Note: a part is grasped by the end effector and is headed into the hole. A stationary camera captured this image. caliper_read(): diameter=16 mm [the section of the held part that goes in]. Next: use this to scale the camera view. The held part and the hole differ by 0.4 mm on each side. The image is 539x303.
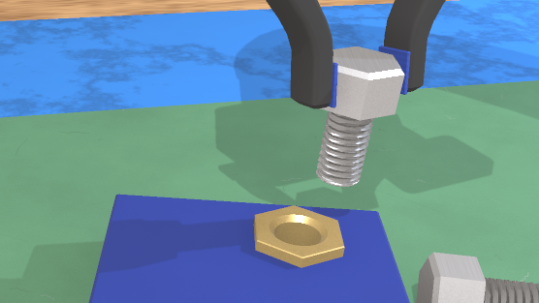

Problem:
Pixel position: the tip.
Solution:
(337, 176)
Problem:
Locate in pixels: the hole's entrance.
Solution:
(298, 229)
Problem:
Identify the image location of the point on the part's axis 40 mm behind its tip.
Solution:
(359, 73)
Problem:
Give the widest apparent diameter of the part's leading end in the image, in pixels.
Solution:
41 px
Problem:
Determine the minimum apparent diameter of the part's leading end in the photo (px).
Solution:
19 px
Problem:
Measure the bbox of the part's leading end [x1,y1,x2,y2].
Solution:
[317, 166, 358, 186]
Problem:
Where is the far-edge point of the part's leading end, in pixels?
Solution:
(338, 167)
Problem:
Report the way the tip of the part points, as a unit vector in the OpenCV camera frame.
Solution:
[-0.03, 0.86, 0.51]
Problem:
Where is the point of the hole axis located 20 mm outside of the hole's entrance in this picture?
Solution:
(305, 181)
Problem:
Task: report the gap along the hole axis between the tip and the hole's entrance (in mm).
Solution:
16.1 mm
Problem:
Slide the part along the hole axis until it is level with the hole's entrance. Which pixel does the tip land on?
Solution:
(331, 214)
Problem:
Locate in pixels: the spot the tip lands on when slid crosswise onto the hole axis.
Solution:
(303, 191)
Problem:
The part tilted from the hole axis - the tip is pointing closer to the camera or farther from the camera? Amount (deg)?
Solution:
Farther, 1 deg
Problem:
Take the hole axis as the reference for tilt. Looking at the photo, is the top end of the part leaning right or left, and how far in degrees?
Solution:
Right, 2°
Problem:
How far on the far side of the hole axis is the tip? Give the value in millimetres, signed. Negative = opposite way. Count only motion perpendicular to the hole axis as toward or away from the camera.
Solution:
14.6
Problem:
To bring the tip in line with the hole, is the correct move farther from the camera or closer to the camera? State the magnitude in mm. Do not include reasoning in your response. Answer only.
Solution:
Closer, 14.6 mm
